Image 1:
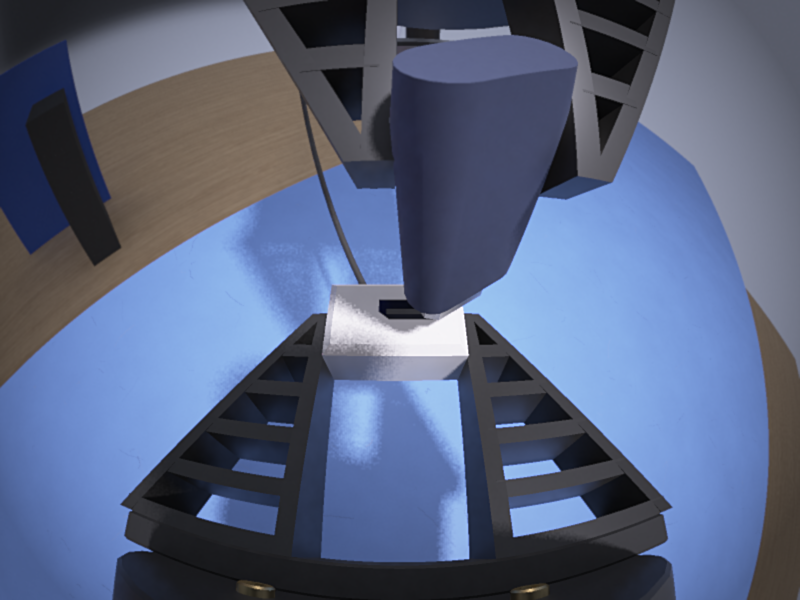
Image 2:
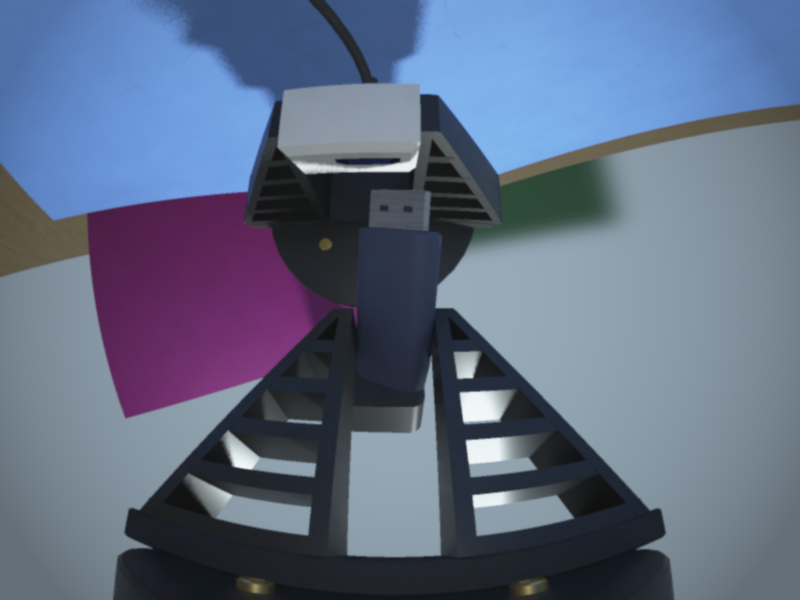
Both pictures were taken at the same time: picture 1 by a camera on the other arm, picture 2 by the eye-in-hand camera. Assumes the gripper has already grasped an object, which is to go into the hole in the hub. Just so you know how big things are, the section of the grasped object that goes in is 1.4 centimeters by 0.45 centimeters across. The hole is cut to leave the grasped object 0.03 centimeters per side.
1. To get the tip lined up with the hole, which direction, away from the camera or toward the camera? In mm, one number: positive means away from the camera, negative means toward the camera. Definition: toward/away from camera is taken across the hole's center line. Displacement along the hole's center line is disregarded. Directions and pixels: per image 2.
-1.5
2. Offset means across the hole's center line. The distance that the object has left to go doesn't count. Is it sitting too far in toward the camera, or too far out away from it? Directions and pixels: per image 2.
Too far out away from it
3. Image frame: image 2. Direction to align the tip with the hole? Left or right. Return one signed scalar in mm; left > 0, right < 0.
7.8
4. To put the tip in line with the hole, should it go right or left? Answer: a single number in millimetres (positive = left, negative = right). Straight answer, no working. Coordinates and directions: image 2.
7.8
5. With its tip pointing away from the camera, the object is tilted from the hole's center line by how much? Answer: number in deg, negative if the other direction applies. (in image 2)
-8.1
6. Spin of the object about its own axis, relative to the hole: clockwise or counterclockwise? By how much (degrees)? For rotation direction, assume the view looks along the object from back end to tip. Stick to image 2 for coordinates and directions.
counterclockwise, 30.3°
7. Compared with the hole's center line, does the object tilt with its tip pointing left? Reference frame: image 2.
no
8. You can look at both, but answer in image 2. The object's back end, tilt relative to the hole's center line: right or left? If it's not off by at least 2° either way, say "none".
left
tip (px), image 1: [453, 299]
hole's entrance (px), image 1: [412, 309]
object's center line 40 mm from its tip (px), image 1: [487, 111]
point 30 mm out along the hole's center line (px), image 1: [419, 193]
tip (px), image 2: [402, 190]
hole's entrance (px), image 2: [368, 161]
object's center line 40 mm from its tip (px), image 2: [391, 355]
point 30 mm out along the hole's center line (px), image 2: [366, 294]
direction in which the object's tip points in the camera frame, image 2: [0.06, -0.97, -0.24]
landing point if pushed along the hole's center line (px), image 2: [402, 163]
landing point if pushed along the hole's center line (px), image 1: [449, 316]
